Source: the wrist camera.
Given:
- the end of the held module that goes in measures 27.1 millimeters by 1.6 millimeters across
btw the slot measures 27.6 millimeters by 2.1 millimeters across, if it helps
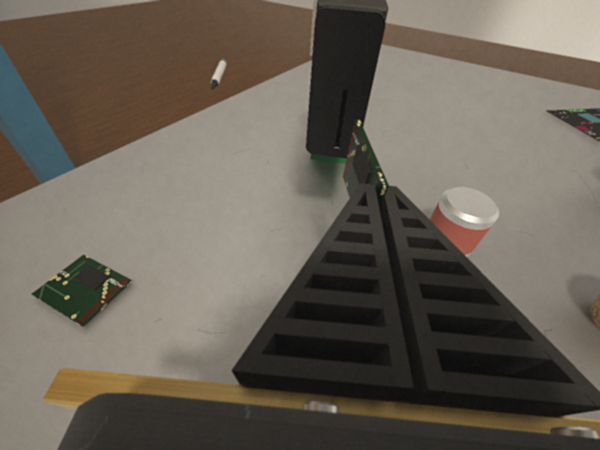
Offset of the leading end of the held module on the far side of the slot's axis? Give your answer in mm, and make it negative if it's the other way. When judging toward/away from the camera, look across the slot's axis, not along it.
-1

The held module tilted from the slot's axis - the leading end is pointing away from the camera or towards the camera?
towards

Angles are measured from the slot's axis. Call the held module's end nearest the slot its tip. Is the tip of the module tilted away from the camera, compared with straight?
No

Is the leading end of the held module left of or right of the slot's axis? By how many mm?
right, 5 mm

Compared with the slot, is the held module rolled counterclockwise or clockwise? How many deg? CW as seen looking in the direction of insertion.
0°
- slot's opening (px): (340, 121)
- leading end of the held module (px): (350, 150)
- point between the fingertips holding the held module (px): (371, 204)
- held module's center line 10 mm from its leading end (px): (356, 166)
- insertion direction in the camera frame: [0.15, -0.70, 0.70]
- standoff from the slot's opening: 27 mm
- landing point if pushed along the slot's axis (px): (351, 119)
